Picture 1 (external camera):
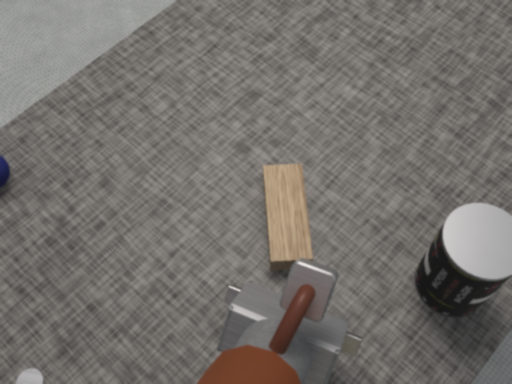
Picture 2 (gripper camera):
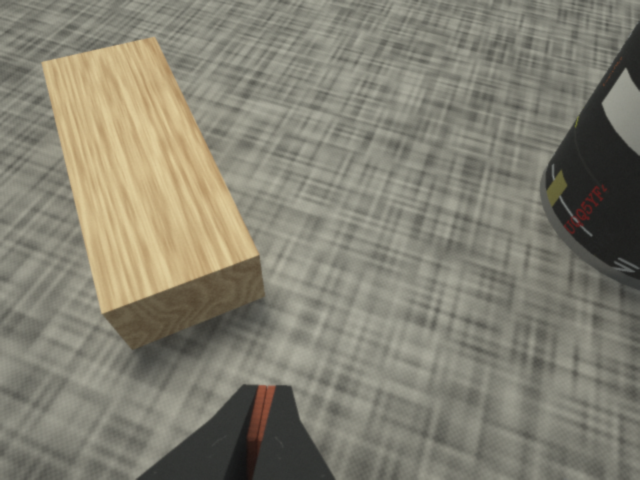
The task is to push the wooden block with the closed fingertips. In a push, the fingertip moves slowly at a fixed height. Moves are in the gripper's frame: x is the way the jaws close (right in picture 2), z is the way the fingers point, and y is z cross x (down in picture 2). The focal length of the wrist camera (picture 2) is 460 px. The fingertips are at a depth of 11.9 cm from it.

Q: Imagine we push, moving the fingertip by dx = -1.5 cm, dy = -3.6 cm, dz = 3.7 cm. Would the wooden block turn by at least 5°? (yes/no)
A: yes

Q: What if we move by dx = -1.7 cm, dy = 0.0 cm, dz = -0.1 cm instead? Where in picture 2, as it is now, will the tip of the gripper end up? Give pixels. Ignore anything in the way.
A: (202, 405)

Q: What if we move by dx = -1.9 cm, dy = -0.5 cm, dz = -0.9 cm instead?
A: (182, 405)

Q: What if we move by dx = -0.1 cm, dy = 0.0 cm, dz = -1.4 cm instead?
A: (258, 438)
